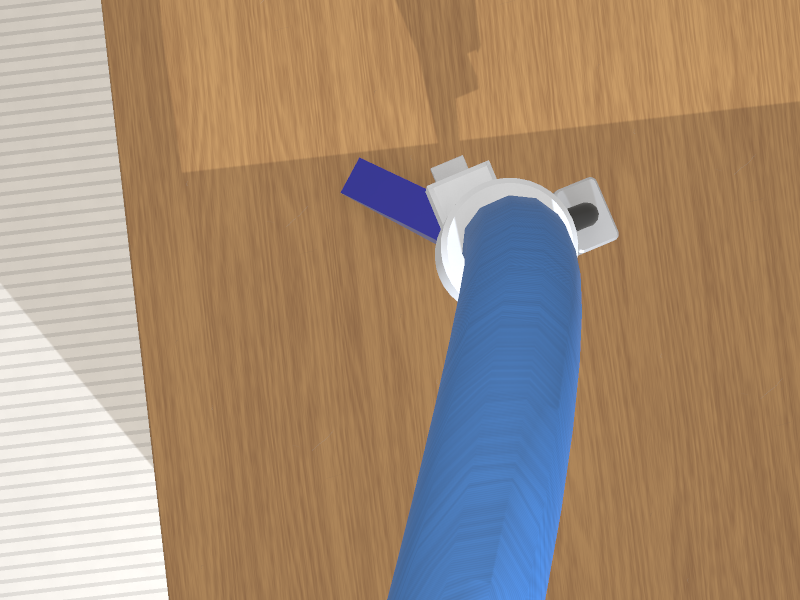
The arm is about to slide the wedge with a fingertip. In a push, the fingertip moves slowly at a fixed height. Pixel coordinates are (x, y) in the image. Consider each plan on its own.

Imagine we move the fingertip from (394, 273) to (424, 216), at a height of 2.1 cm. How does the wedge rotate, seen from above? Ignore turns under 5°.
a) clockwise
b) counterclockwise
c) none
b

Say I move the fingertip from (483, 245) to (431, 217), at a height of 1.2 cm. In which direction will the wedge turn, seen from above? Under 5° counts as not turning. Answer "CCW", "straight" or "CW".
straight

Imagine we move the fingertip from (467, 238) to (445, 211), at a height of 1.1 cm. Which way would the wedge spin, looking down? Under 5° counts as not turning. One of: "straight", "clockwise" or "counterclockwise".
counterclockwise
